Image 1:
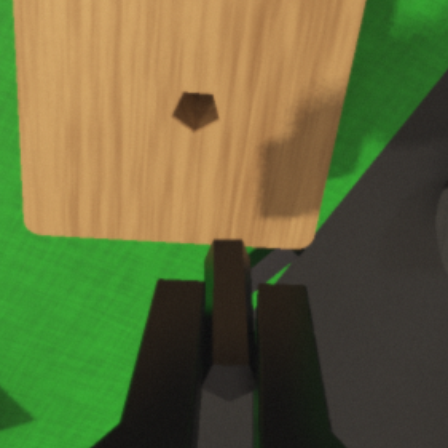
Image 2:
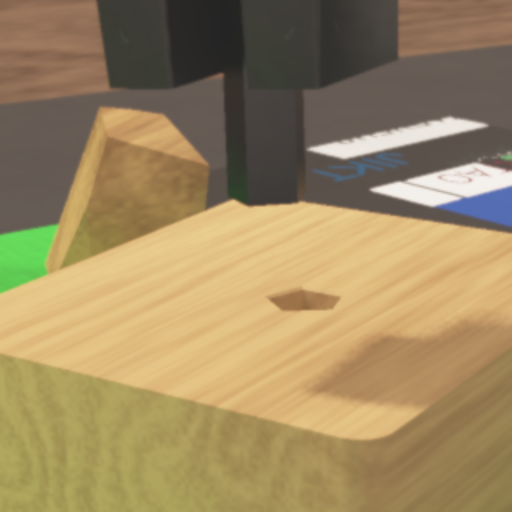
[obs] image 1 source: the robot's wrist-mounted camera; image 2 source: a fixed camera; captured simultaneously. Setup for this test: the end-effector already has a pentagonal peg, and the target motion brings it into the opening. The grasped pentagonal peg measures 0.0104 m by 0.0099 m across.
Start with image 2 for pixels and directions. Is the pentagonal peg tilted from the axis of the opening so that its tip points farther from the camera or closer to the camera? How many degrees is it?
closer, 1.4°

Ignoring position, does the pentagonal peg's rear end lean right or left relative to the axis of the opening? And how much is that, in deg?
left, 0.8°

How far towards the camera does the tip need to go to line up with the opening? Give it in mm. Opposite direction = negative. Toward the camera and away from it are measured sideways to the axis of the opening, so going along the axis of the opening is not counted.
-24.5

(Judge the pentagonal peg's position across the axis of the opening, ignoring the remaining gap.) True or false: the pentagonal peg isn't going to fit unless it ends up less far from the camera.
False

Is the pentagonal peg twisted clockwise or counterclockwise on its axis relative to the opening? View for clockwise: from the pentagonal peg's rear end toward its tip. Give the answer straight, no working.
counterclockwise

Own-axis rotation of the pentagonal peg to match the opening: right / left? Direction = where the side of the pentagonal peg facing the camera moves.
left
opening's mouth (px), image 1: (196, 111)
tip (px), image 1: (227, 254)
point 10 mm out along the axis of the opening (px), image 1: (196, 134)
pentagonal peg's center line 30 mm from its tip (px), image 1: (229, 367)
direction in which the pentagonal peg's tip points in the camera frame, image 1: [-0.02, -0.46, 0.89]
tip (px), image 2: (268, 197)
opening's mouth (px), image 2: (305, 299)
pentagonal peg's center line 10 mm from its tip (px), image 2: (266, 122)
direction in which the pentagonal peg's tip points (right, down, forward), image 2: [0.05, 0.97, 0.23]
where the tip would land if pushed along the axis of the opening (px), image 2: (271, 358)
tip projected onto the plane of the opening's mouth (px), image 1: (224, 192)

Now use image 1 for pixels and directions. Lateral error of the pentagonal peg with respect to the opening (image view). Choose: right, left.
Right

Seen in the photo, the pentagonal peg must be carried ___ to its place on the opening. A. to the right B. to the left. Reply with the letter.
B
